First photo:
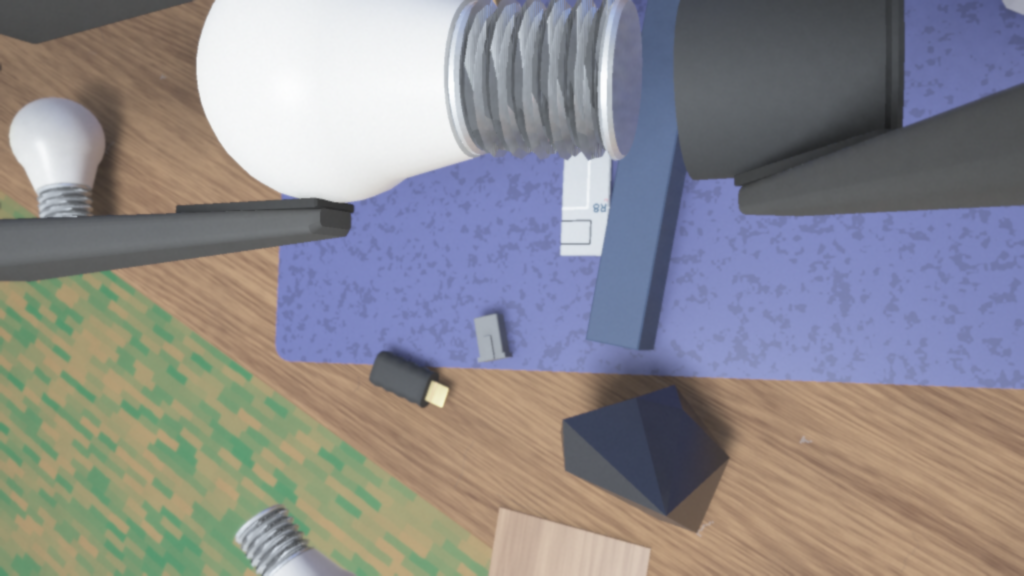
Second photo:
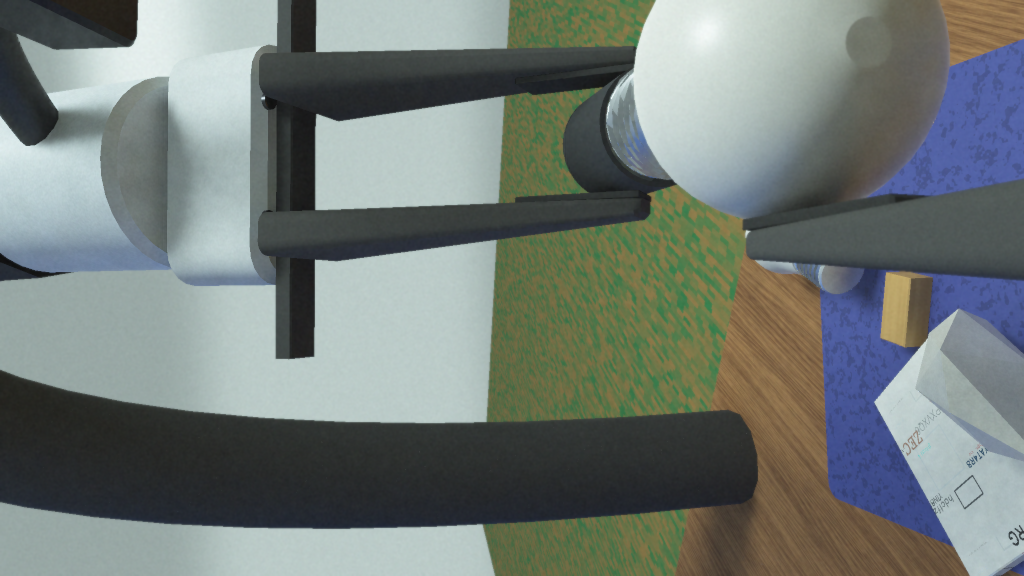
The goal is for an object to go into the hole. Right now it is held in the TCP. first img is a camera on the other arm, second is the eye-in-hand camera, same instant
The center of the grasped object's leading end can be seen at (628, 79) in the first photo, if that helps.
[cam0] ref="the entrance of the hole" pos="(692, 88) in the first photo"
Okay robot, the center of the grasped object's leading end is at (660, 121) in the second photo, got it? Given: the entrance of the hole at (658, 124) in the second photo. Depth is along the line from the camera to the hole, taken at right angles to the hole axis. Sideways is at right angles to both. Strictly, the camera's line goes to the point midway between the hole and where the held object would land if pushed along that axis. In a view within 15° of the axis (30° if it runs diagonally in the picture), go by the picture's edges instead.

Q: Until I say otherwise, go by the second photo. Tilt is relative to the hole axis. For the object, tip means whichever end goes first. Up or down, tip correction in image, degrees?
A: Down 2°
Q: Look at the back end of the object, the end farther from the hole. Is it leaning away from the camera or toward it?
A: Toward it
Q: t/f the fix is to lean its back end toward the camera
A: false
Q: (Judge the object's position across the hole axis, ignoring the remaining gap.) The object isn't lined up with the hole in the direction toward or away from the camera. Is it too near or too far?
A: Too near
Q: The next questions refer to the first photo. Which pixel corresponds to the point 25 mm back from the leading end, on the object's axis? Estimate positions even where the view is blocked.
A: (480, 79)
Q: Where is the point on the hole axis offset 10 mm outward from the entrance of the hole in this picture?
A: (630, 94)
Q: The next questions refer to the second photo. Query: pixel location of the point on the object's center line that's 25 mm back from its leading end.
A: (706, 104)
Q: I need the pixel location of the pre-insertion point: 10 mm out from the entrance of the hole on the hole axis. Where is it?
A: (677, 115)
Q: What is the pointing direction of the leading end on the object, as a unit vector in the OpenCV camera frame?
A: [-0.15, -0.08, 0.99]
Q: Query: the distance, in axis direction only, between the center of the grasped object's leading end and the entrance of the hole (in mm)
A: 9 mm
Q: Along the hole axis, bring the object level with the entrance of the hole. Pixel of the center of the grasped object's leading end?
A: (644, 129)
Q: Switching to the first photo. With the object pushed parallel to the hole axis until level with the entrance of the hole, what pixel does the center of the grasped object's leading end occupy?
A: (688, 73)
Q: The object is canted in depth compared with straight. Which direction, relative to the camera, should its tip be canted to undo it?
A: Toward the camera
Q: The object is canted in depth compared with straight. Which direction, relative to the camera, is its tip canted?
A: Away from the camera
